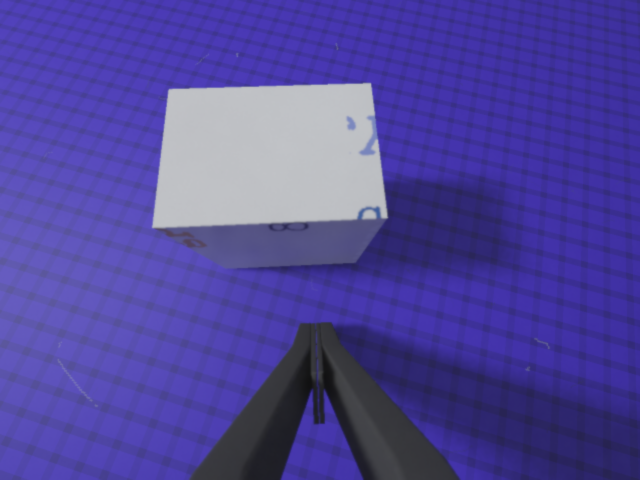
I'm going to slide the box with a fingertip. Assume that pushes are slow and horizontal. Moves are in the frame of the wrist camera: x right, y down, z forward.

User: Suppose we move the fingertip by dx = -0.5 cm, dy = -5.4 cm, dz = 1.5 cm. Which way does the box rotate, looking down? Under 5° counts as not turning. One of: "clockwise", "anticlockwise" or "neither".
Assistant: anticlockwise

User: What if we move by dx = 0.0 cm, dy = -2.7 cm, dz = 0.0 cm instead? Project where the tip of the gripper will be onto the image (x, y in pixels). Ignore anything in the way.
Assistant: [316, 278]
